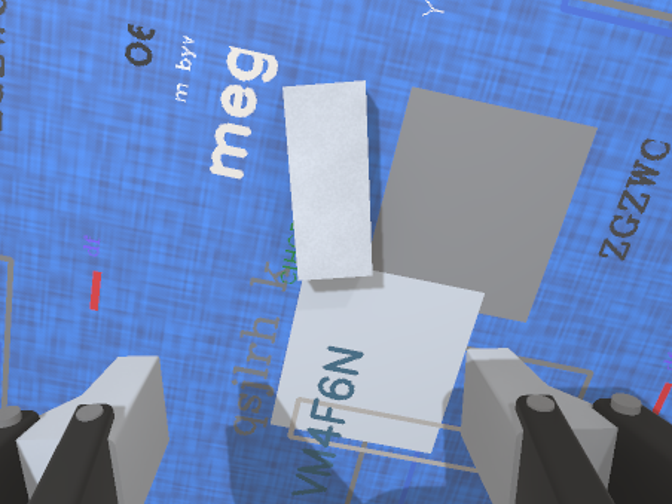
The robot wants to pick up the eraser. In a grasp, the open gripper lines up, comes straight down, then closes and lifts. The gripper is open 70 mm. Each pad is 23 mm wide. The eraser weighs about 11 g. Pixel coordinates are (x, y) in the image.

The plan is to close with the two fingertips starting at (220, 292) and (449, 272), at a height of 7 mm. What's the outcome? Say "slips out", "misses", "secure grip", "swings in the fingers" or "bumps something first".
secure grip
